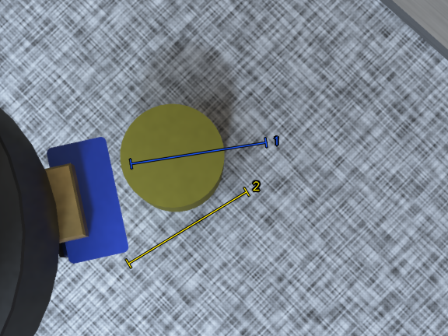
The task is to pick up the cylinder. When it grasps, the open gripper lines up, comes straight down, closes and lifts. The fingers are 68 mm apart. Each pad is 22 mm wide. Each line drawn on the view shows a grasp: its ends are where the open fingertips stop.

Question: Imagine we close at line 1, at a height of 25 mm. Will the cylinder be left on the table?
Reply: Yes
